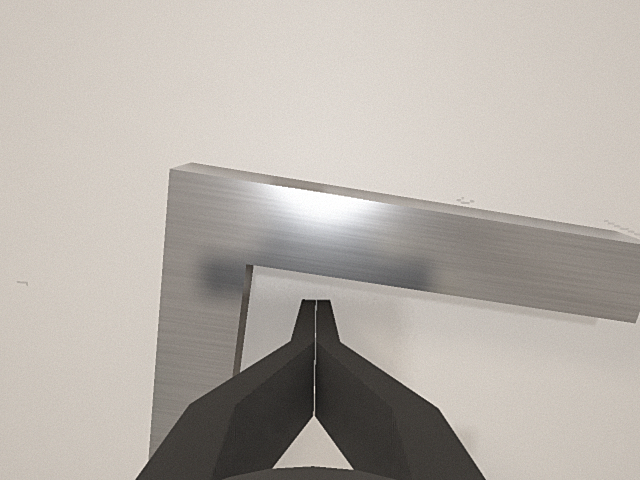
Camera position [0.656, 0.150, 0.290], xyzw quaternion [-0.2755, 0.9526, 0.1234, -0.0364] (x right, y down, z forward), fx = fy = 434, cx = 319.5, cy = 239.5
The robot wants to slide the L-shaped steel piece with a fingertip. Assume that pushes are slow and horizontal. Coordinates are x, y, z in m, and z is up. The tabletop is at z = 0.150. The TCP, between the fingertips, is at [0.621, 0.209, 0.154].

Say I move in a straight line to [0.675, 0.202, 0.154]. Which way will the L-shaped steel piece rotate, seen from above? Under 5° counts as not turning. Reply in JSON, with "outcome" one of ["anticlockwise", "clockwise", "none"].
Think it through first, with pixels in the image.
The push goes from [315, 331] to [183, 235].
In the image, it goes mostly left.
The center of mass is at [330, 285]. Projected to the push's height, it's at [329, 278].
The push's line passes below the center of mass.
Pushing left, below the center of mass, turns it clockwise.
Answer: {"outcome": "clockwise"}

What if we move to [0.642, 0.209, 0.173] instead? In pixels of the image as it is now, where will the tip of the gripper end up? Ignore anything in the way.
[253, 326]
